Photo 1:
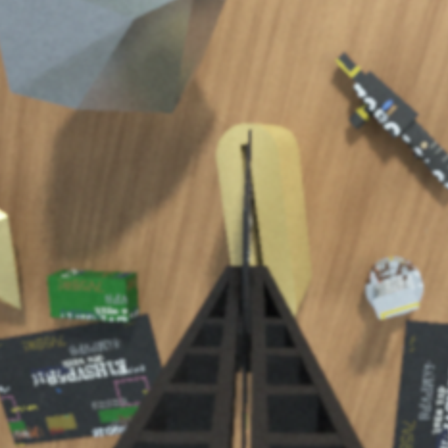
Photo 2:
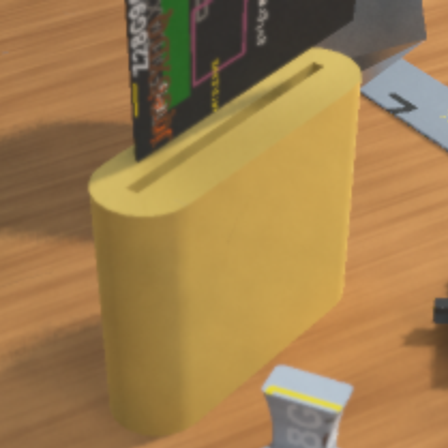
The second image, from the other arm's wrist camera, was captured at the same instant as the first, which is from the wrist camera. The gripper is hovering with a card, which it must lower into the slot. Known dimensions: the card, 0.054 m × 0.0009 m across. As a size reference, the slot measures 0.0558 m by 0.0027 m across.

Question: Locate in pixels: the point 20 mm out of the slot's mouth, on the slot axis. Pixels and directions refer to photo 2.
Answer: (230, 14)
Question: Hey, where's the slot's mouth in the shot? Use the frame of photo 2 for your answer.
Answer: (230, 123)
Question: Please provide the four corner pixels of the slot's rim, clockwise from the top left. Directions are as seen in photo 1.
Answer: (239, 144), (248, 143), (270, 315), (262, 315)
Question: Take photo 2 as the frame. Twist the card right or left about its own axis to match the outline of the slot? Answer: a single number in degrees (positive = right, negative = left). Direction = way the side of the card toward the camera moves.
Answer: 9
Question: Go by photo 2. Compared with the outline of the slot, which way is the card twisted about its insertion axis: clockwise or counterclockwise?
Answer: It's twisted clockwise.
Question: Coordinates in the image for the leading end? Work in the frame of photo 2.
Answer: (247, 88)
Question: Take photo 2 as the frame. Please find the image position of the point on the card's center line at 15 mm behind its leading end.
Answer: (250, 19)
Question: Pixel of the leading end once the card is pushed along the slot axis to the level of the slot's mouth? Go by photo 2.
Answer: (247, 110)
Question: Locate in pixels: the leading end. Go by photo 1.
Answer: (249, 217)
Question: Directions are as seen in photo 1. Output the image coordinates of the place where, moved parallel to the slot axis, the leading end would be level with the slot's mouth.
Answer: (252, 215)
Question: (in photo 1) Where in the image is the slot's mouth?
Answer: (255, 232)
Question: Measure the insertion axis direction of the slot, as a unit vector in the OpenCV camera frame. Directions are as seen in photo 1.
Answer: [0.21, -0.24, 0.95]
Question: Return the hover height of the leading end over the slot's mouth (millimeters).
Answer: 4.3 mm
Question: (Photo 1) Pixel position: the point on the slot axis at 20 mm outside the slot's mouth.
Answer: (242, 242)
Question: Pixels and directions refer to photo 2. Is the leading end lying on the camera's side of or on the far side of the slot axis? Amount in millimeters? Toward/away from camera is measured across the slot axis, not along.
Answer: far side, 4.6 mm
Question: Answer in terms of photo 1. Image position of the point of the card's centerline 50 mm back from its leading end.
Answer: (247, 277)
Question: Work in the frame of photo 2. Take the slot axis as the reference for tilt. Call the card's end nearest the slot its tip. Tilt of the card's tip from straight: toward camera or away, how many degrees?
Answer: Away, 14°
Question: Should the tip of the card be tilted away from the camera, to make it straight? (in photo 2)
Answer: No
